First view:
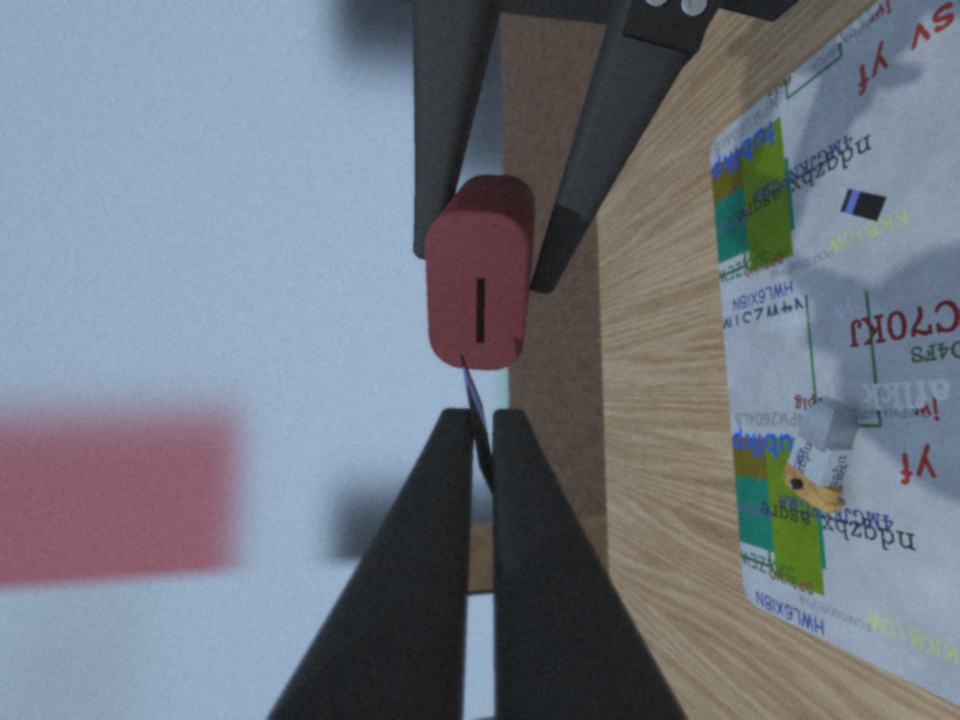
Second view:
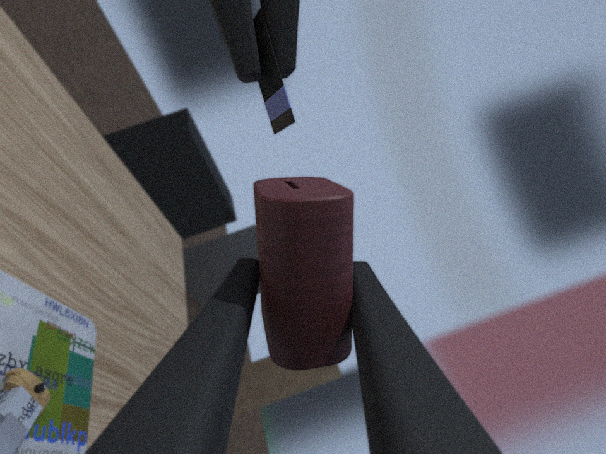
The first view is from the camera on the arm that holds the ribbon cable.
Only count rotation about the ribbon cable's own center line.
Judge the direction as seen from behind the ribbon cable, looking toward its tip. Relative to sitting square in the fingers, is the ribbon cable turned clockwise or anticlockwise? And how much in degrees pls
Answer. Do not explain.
anticlockwise, 17 deg
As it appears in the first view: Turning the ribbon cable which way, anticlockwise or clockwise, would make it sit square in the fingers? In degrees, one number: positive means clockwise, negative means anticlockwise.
+17
